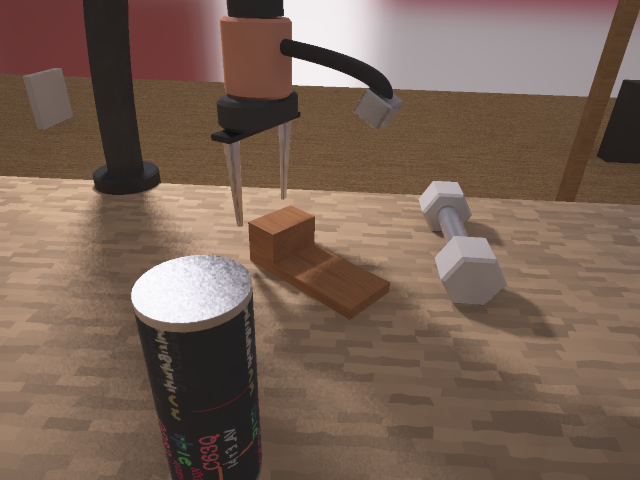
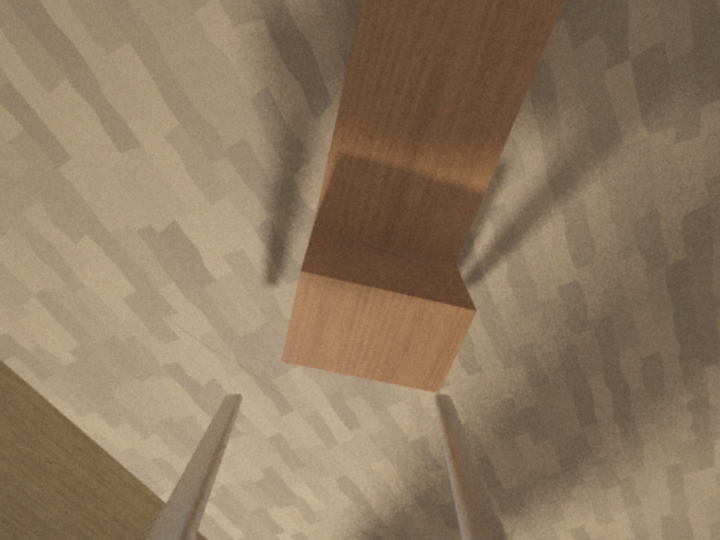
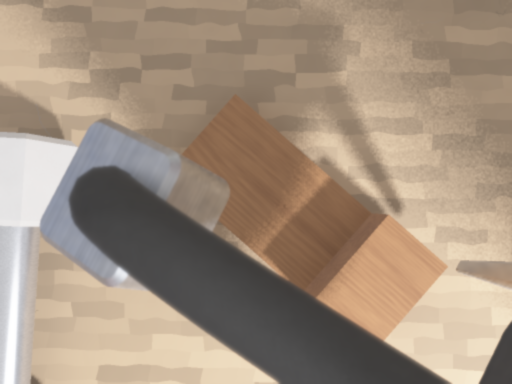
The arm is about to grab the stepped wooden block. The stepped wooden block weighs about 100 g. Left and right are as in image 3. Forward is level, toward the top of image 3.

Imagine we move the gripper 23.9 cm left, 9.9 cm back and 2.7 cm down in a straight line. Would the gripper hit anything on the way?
Yes
